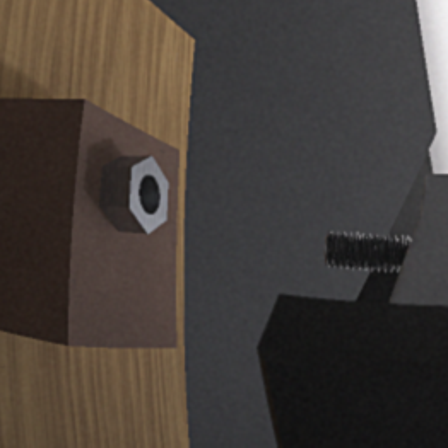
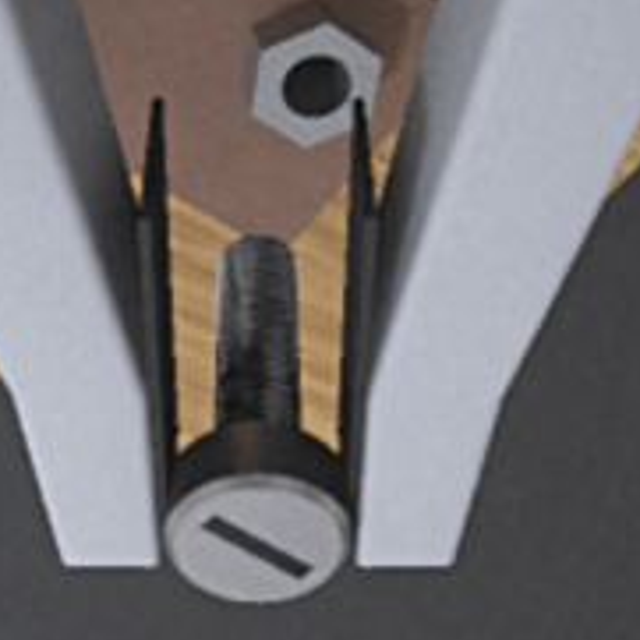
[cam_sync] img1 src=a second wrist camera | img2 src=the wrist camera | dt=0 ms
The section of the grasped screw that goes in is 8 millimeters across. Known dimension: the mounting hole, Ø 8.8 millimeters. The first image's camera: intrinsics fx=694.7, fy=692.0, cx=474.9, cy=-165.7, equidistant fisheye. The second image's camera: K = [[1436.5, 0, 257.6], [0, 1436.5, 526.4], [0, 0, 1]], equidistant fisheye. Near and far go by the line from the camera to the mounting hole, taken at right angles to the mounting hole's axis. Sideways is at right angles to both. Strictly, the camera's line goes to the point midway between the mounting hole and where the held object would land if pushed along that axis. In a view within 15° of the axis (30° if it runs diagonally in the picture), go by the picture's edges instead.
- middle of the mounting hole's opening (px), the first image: [149, 194]
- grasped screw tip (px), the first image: [327, 249]
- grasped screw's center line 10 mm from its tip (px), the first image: [377, 252]
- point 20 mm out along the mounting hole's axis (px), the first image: [234, 195]
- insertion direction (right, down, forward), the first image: [-0.99, 0.16, 0.03]
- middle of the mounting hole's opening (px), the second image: [316, 86]
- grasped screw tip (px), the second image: [258, 263]
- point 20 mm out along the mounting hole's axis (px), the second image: [353, 168]
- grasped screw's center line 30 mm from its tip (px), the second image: [258, 476]
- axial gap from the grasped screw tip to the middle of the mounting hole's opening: 36.4 mm
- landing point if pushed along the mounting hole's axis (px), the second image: [206, 97]
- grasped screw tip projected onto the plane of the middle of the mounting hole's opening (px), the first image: [168, 247]
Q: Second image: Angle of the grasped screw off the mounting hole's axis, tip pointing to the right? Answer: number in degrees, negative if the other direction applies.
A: 10
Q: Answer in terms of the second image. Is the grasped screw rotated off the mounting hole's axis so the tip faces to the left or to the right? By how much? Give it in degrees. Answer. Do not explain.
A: right, 10 deg
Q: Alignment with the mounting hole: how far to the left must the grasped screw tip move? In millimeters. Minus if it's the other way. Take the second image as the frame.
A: -12.9
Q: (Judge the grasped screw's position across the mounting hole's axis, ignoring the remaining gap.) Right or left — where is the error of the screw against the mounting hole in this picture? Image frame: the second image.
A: Left
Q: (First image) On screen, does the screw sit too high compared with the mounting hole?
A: No
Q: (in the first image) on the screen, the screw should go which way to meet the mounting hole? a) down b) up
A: b
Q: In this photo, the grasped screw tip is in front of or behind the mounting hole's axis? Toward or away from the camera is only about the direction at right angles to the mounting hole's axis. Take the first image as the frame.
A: behind
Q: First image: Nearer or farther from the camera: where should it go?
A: nearer
